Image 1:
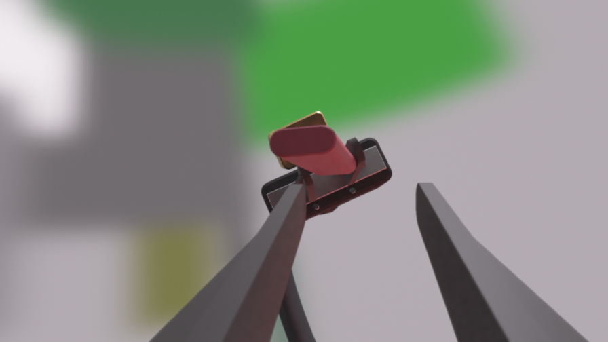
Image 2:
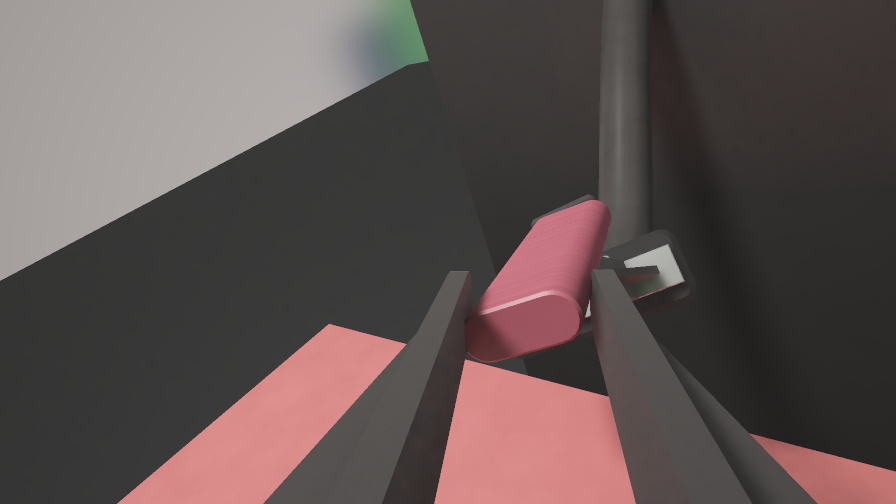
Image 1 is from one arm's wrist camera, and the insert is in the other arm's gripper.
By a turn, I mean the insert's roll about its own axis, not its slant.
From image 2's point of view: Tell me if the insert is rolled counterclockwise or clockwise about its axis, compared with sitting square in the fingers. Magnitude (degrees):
Counterclockwise, 22°

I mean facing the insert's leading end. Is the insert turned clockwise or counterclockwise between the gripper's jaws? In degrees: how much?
Clockwise, 22°
